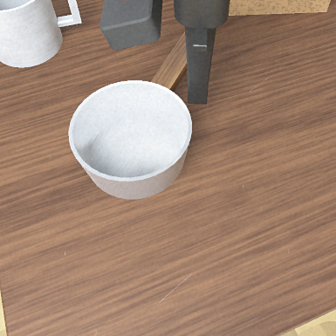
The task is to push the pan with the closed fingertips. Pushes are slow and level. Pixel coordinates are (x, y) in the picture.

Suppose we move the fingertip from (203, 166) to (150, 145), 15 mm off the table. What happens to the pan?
It slides along with almost no turn.

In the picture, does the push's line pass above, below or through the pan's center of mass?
Through it

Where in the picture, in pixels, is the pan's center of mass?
(138, 137)
